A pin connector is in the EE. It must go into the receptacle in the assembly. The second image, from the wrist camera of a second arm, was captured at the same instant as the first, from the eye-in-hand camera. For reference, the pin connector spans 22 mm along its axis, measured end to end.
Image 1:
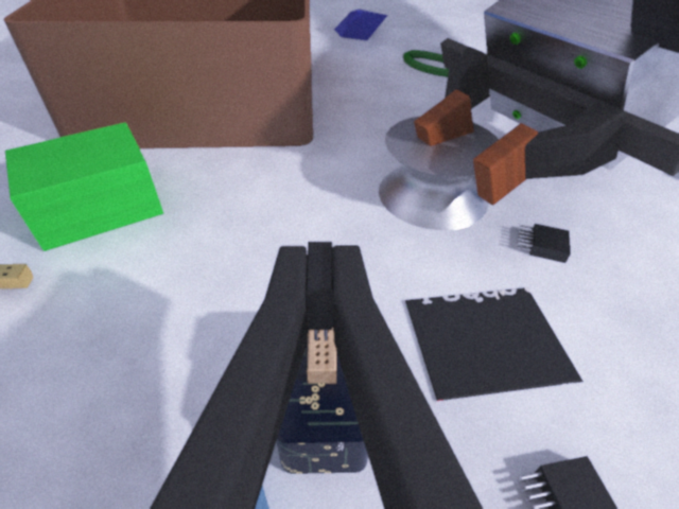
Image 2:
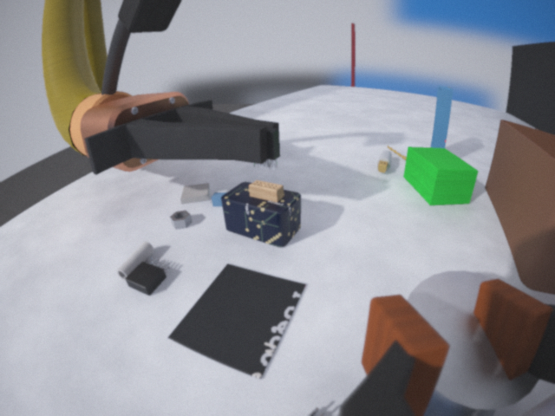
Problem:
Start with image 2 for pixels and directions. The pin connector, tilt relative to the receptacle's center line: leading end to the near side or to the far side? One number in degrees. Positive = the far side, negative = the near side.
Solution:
0.0

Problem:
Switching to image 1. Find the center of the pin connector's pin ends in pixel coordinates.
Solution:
(321, 319)

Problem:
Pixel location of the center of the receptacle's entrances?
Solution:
(322, 342)

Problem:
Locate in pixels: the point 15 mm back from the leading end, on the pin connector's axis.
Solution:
(320, 282)

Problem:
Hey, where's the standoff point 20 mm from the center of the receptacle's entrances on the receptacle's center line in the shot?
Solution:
(321, 297)

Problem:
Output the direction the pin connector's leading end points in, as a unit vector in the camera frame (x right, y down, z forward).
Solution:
[-0.02, 0.71, 0.70]

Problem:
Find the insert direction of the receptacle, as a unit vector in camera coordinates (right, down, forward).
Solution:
[-0.02, 0.71, 0.70]

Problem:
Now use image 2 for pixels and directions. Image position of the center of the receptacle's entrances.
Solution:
(266, 184)

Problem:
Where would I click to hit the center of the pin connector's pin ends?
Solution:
(265, 167)

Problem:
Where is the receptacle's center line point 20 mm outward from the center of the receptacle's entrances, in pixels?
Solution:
(263, 151)

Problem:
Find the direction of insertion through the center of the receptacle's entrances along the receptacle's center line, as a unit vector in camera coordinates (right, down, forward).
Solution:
[0.04, 0.86, 0.50]

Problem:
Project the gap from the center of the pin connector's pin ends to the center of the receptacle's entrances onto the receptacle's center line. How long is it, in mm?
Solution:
10.7 mm

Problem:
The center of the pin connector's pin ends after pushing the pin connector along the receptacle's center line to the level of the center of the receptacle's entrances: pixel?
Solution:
(266, 184)

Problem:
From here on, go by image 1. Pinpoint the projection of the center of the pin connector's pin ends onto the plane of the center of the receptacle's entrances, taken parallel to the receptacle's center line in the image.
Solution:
(321, 342)
